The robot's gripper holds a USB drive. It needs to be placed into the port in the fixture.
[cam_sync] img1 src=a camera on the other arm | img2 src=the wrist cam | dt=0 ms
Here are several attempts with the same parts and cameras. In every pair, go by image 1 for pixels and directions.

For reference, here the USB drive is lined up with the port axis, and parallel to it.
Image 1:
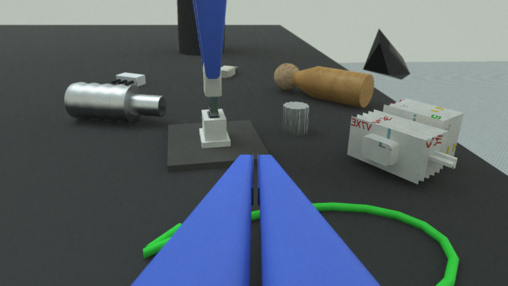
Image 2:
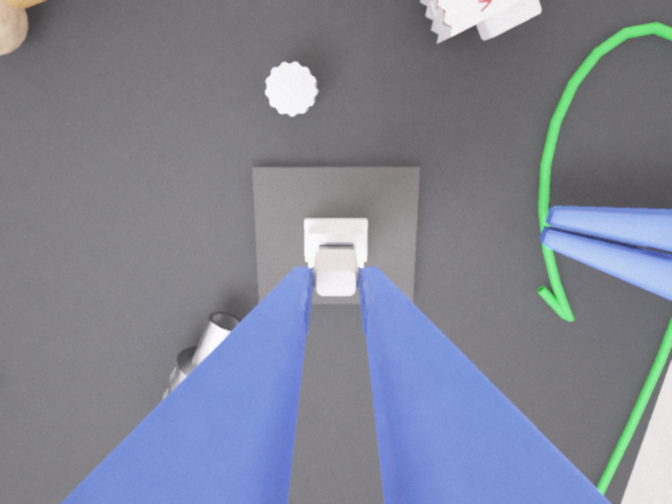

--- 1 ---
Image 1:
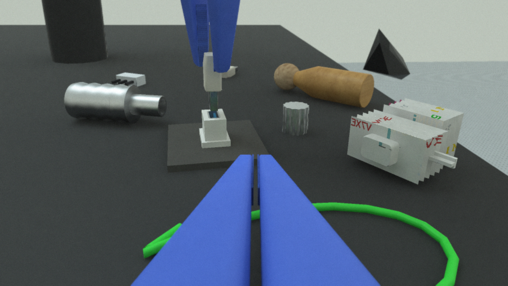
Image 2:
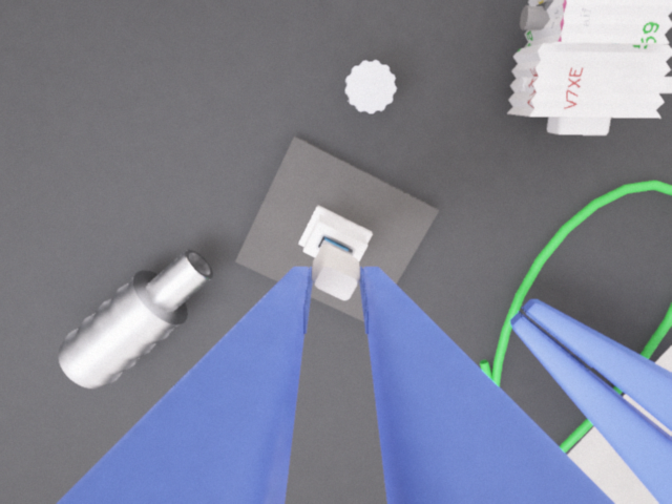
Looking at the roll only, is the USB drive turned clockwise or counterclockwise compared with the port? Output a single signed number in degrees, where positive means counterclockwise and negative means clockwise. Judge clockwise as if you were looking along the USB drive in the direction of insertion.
0
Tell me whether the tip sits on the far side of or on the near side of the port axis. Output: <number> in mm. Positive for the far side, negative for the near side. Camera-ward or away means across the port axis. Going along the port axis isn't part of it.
-0.2
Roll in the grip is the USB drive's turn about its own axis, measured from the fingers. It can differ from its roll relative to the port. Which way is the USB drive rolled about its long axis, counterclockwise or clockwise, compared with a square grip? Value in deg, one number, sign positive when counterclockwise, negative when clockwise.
-27
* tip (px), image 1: (213, 108)
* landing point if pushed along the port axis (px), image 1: (213, 114)
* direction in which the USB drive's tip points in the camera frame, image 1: [-0.01, 0.92, 0.39]
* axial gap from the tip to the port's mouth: 4.0 mm
